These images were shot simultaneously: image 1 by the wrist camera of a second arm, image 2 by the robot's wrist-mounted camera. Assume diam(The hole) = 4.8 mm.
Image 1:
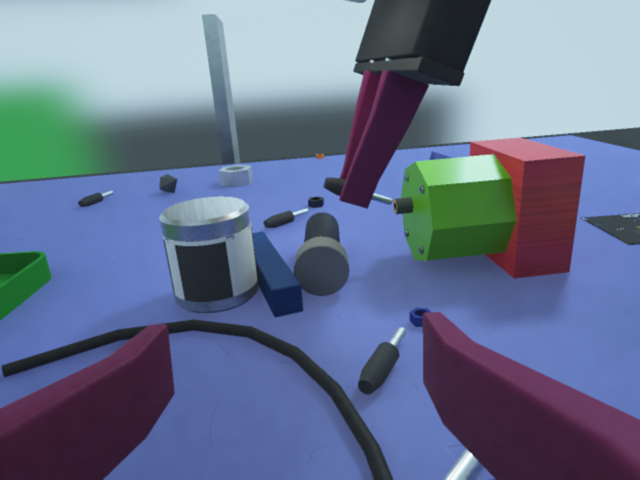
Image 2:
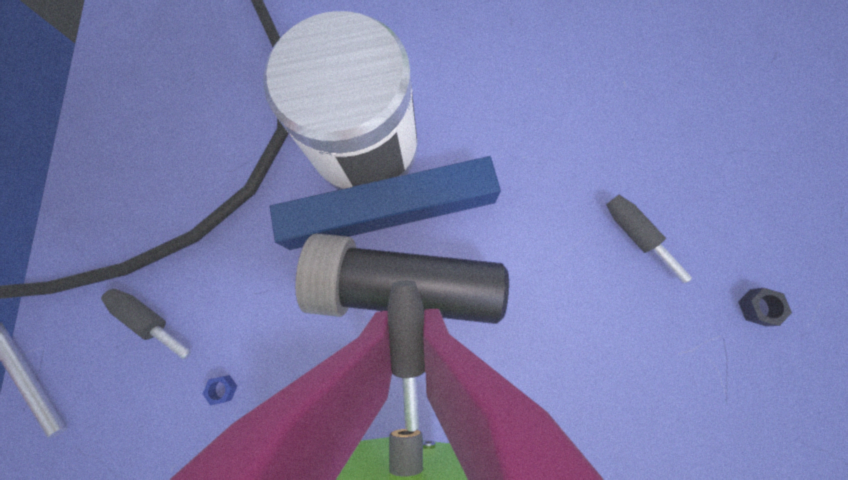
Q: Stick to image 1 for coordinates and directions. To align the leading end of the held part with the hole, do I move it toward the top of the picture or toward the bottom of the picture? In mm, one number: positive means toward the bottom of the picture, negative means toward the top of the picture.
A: 2.8

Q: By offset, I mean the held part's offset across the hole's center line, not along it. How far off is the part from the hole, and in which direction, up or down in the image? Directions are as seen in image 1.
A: 2.8 mm up

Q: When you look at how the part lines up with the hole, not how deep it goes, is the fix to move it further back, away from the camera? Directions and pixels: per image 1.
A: No

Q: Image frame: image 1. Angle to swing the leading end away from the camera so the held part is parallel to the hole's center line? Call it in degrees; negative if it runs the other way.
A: -8

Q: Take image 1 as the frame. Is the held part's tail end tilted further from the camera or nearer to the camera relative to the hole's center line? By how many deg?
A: 8 deg nearer

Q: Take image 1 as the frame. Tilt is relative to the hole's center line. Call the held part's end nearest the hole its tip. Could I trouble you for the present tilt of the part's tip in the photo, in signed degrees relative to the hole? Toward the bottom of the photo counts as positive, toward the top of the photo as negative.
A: +21°

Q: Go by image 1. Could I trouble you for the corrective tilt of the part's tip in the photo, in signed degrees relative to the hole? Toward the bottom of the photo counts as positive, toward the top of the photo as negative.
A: -21°
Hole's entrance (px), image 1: (395, 206)
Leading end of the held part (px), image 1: (391, 202)
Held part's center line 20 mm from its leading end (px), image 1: (360, 193)
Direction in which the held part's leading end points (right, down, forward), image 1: [0.94, 0.25, 0.23]
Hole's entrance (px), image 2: (405, 432)
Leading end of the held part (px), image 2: (412, 428)
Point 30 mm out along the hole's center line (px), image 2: (405, 326)
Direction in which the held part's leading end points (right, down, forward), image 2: [0.05, 0.98, 0.17]
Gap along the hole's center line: 1.7 mm
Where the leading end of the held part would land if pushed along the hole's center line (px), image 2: (412, 434)
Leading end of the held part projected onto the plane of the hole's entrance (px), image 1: (394, 201)

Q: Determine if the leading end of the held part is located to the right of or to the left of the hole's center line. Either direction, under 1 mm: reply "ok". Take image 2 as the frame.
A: Right

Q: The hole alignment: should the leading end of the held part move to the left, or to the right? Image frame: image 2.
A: Left
